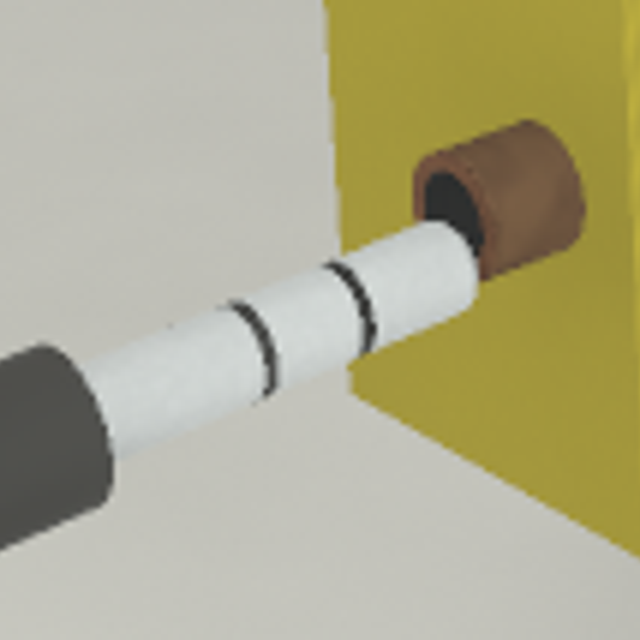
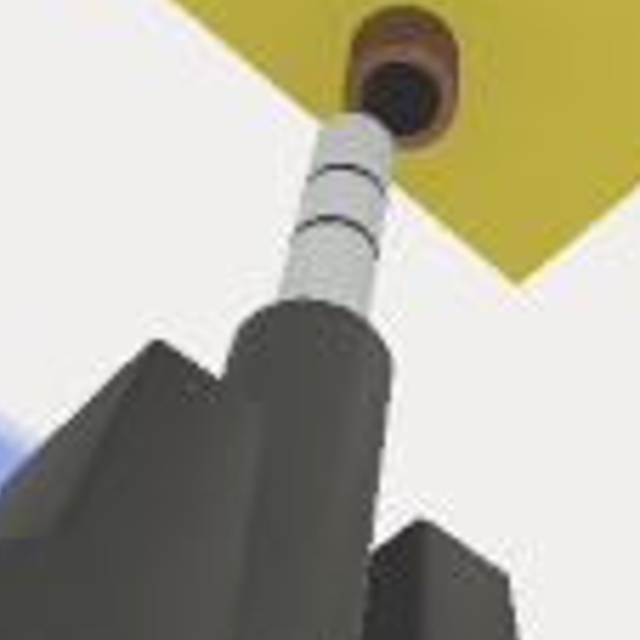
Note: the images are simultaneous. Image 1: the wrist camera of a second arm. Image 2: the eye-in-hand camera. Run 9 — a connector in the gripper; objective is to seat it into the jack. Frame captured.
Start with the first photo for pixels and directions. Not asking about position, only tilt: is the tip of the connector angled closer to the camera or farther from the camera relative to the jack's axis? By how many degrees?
closer, 1°
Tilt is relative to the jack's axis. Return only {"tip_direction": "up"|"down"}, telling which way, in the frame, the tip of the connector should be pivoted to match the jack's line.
{"tip_direction": "down"}
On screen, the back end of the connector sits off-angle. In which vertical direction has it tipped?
Down
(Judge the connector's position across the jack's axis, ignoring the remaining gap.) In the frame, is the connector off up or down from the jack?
down
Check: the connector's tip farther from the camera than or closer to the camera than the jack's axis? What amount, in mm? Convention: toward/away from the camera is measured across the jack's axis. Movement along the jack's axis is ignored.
closer, 3.3 mm
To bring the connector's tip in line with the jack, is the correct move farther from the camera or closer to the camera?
farther
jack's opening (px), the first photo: (453, 218)
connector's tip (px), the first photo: (457, 261)
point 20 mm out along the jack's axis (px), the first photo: (203, 311)
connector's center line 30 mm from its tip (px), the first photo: (66, 426)
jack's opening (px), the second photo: (400, 99)
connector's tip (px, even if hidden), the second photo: (355, 144)
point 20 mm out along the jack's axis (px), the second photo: (387, 234)
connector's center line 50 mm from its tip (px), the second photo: (264, 595)
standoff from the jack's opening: 2.9 mm
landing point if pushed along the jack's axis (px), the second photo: (358, 127)
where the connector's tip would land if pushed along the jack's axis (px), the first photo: (492, 248)
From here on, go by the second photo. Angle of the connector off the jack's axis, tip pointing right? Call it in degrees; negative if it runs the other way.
2
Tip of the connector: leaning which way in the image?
Right
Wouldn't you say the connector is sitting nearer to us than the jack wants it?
No
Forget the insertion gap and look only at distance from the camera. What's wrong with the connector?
Too far from the camera.
